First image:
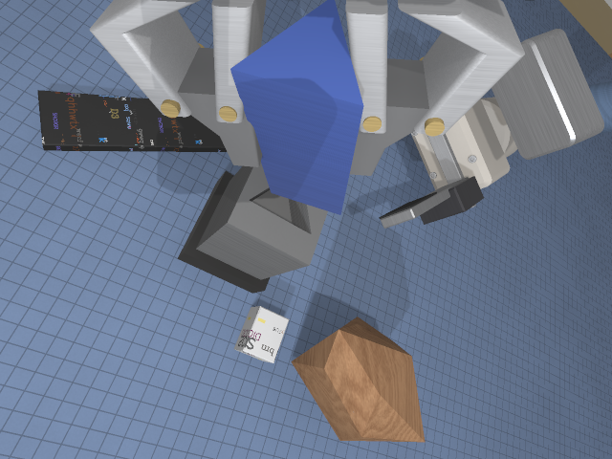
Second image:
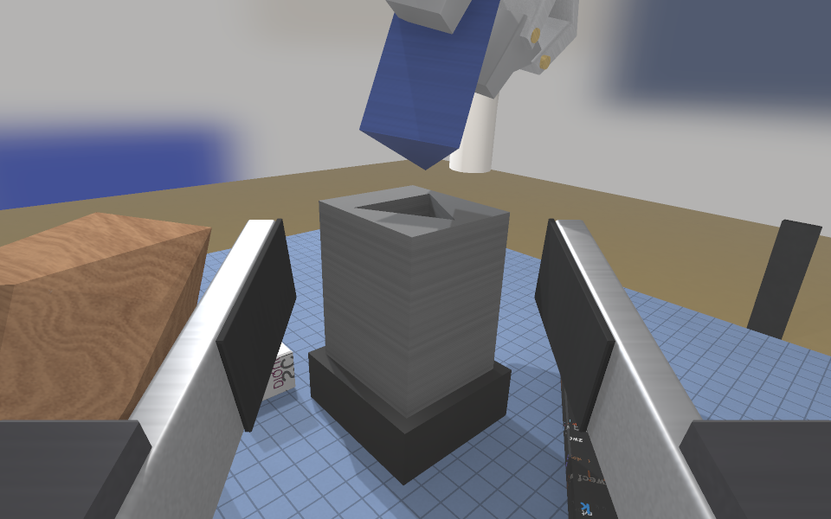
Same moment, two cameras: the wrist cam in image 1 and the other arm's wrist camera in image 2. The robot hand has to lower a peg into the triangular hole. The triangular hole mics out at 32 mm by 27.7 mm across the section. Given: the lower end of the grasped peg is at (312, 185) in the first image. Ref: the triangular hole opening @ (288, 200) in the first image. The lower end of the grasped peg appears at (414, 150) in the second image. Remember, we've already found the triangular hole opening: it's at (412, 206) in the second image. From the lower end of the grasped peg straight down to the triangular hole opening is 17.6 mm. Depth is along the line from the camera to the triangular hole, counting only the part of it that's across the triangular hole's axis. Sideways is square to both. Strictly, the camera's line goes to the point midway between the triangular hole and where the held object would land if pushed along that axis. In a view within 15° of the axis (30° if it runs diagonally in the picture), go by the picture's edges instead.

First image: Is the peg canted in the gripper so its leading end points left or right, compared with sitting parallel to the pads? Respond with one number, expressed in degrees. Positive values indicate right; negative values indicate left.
0

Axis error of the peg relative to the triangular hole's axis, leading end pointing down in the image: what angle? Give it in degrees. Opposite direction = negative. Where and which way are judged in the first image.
19

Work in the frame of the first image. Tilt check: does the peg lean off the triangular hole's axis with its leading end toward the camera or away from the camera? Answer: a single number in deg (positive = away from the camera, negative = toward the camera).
24

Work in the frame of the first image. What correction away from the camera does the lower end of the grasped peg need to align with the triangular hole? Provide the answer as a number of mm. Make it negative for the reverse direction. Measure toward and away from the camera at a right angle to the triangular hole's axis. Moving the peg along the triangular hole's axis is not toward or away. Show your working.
The first image: leading end at (312, 185), triangular hole at (288, 200)
The second image: leading end at (414, 150), triangular hole at (412, 206)
Let g be the gap along the axis, d the offset away from the first image's camera, and s the offset downward in the first image
s ≈ 0.5 mm
In the first image it looks 11.6 mm out along the axis: 0.53 g + 0.85 d = 11.6
In the second image it looks 16.2 mm out along the axis: 0.97 g - 0.25 d - 0.05 s = 16.2
Solving: g = 17.4 mm, d = 2.8 mm
Answer: -2.8
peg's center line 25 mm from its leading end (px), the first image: (311, 156)
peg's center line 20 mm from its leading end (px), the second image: (432, 87)
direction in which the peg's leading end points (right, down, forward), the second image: [-0.27, 0.96, -0.10]
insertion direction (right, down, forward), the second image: [-0.03, 0.93, 0.37]
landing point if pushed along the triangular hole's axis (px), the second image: (412, 208)
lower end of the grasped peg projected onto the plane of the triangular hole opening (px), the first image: (293, 198)
